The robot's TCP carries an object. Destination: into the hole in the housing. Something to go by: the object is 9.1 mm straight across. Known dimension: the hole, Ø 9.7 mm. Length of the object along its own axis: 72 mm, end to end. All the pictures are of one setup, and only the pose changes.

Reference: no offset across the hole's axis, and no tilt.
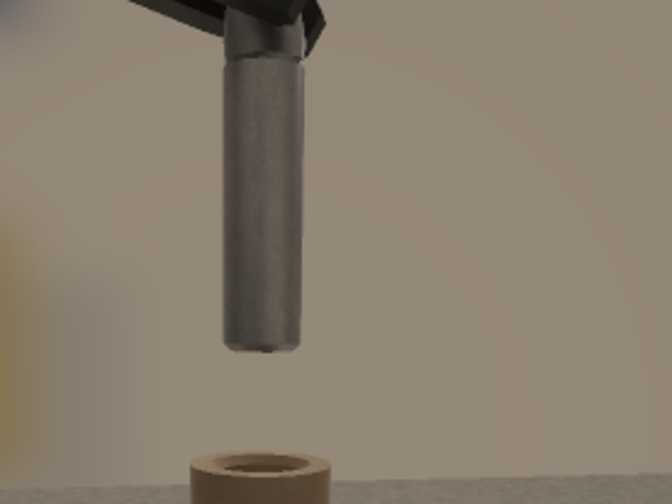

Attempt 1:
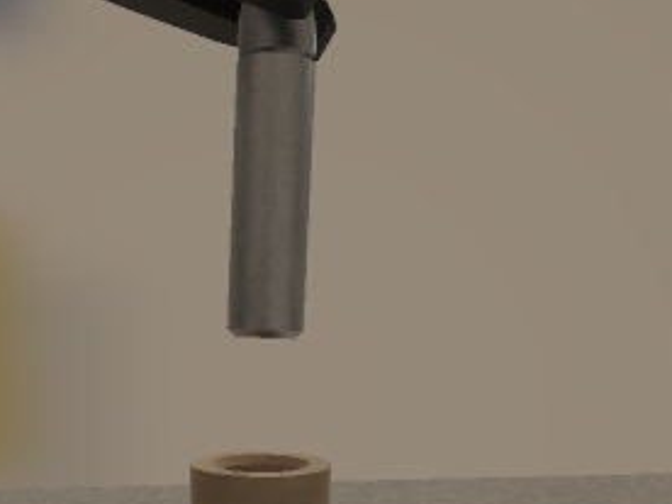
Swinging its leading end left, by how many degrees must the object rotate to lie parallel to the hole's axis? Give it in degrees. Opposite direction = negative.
-2
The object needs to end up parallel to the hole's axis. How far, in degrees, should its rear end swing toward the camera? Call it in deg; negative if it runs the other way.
2
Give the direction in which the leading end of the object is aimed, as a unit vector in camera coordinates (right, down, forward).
[-0.04, 0.99, 0.11]

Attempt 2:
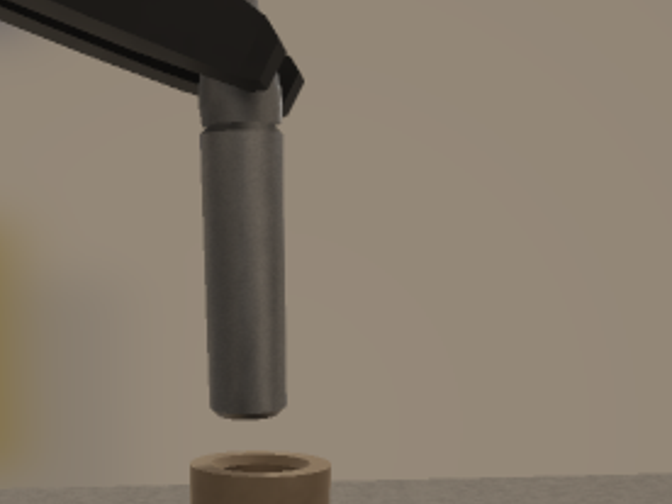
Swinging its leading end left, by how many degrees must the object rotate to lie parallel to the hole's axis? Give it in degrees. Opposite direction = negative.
2
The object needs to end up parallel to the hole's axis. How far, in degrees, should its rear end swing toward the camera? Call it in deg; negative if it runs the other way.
-5
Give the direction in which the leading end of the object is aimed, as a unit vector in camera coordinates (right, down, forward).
[0.02, 0.97, 0.24]

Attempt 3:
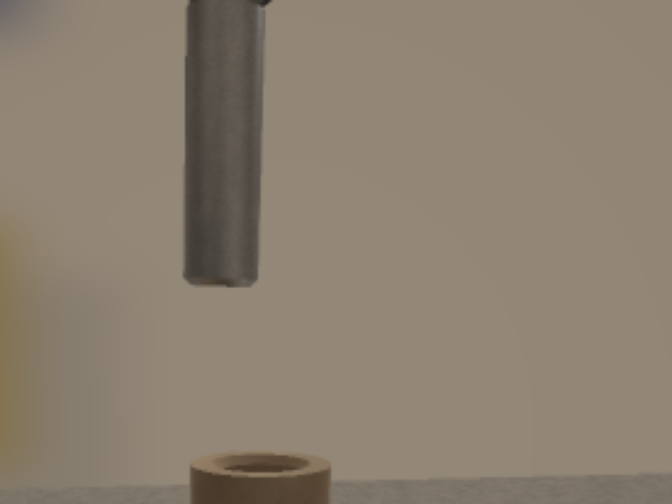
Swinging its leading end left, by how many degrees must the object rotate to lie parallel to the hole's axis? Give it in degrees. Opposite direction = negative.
-1
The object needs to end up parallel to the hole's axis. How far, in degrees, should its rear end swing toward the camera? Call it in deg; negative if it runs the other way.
-2
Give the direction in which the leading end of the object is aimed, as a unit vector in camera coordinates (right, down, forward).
[-0.03, 0.98, 0.18]

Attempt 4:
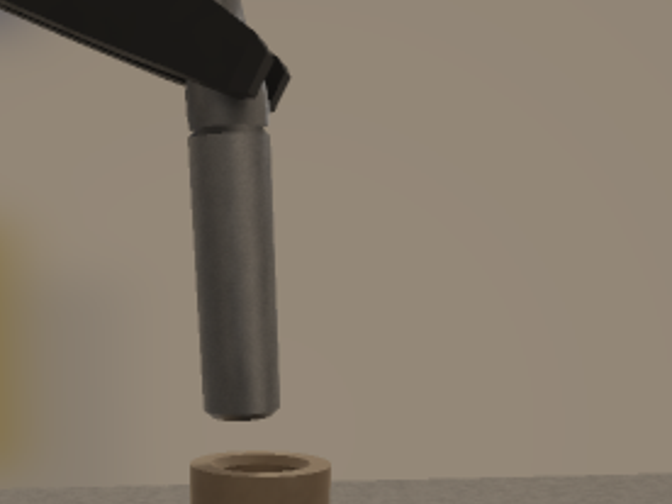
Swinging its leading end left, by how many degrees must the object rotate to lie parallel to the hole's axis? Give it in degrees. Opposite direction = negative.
3
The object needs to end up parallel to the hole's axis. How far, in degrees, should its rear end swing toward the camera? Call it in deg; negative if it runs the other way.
-5
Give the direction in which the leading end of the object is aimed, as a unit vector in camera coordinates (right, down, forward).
[0.04, 0.97, 0.23]

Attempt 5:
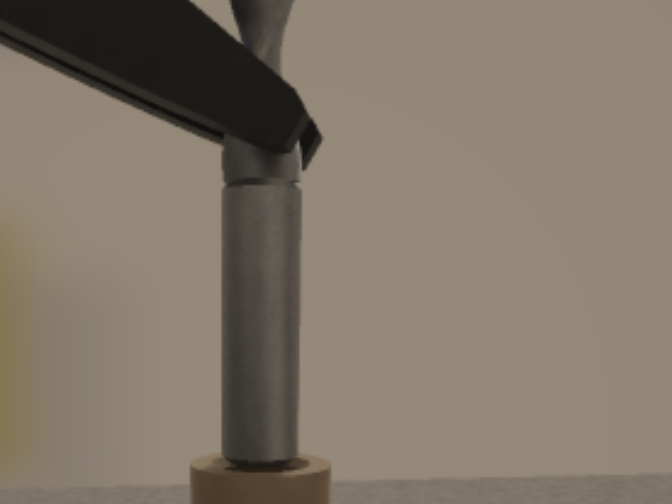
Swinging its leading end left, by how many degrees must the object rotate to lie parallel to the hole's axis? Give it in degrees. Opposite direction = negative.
0
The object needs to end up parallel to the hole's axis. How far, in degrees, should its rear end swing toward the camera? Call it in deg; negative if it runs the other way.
0
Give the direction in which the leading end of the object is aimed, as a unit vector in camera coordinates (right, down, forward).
[-0.01, 0.99, 0.14]
